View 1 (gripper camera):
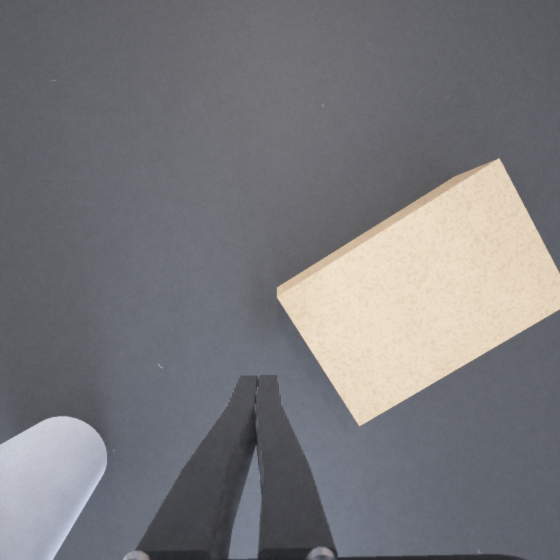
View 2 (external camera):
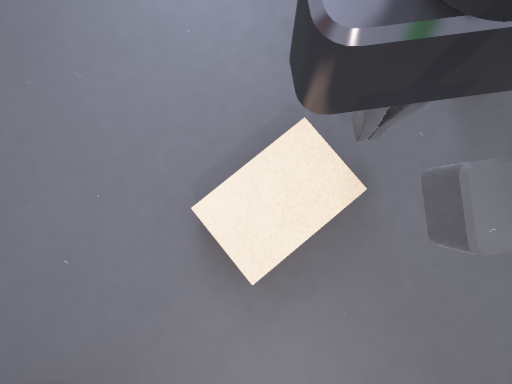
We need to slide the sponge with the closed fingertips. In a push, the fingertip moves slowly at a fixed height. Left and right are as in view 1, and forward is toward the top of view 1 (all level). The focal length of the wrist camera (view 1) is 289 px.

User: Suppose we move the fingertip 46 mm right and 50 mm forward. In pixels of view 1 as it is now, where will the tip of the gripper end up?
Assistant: (363, 285)

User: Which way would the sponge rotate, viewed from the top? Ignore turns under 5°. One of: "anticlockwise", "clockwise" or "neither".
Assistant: clockwise

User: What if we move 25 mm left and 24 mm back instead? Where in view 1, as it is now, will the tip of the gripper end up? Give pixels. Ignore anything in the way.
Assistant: (206, 444)
